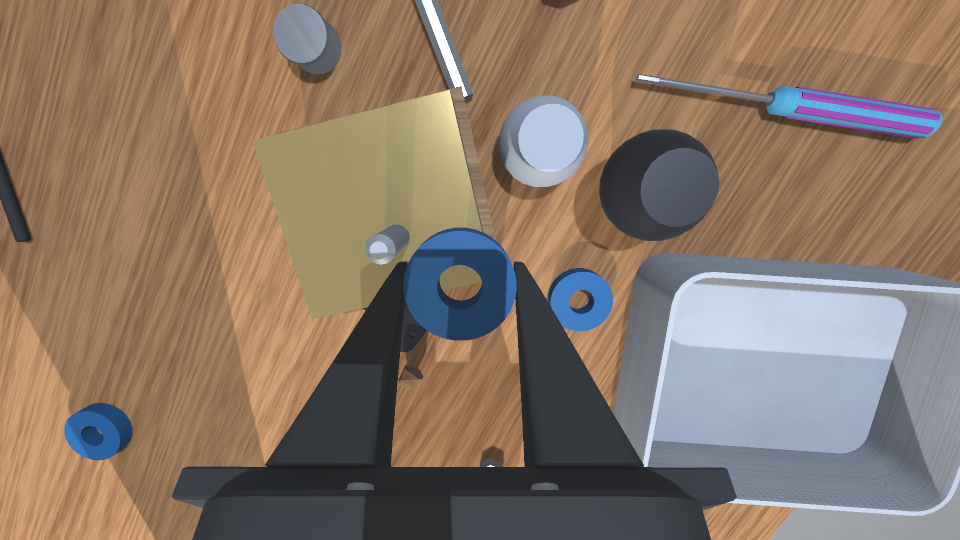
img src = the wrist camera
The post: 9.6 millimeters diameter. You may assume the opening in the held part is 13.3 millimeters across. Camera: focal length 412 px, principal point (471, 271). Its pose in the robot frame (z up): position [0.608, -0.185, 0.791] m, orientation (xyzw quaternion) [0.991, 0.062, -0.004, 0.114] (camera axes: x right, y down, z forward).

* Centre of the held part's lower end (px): (460, 279)
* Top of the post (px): (378, 250)
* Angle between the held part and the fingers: 40.4°
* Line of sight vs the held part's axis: 13.6°
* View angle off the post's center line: 17.3°
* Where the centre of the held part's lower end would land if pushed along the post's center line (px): (460, 279)
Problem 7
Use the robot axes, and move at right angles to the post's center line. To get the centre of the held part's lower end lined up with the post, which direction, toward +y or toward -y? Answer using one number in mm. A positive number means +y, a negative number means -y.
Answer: 6
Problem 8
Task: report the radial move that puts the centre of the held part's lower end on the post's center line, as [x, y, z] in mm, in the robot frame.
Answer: [-26.4, 5.9, 0.0]
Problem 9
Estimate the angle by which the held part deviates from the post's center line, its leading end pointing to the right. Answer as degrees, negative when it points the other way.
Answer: -1.2
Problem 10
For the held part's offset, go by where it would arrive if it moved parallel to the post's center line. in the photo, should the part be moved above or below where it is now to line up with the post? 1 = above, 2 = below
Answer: 1
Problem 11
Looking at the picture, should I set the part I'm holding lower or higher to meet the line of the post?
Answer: higher
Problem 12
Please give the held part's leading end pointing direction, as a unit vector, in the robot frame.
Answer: [-0.02, -0.02, -1.00]
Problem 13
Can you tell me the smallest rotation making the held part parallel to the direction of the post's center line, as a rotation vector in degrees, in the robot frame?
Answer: [1, -1, 0]
